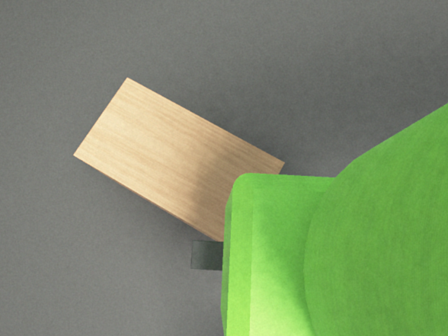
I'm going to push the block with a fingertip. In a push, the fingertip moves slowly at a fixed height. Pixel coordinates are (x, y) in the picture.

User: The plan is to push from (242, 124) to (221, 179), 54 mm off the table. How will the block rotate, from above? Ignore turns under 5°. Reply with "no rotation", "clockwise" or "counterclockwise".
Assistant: clockwise
